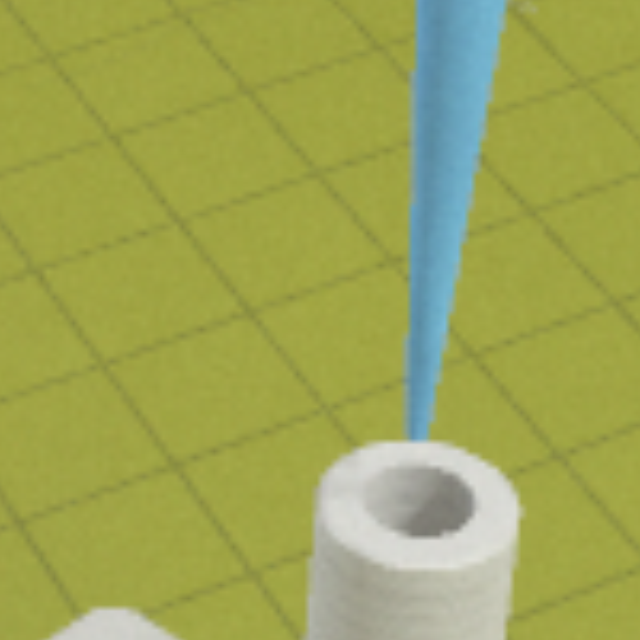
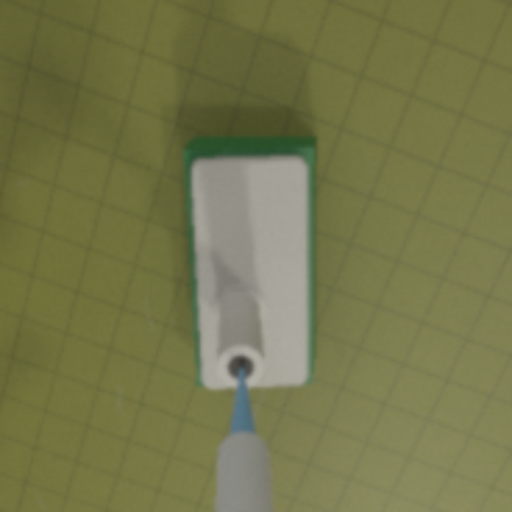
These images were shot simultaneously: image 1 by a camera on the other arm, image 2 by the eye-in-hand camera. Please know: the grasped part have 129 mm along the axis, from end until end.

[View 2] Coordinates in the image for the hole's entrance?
(240,367)
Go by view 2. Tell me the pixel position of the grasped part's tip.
(241,370)
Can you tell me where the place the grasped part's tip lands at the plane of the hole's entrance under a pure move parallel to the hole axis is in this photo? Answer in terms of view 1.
(410,492)
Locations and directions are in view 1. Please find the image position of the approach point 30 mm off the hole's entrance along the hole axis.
(453,156)
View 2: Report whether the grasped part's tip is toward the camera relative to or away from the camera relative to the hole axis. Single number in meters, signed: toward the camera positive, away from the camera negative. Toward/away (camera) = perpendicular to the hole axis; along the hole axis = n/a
0.0010
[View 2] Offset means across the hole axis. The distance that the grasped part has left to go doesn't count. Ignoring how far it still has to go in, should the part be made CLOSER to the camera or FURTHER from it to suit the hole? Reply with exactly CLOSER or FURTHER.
FURTHER
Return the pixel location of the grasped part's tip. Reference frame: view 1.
(416,436)
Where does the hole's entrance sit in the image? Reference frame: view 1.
(418,500)
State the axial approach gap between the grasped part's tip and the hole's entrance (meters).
0.0052 m
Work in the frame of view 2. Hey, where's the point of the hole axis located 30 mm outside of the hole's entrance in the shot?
(241,408)
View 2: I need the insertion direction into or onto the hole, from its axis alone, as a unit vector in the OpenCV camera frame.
[-0.03, -0.42, 0.91]
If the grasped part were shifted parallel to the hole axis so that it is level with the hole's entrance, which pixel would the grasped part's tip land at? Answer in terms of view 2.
(241,364)
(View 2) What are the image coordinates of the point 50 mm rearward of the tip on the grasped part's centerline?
(243,446)
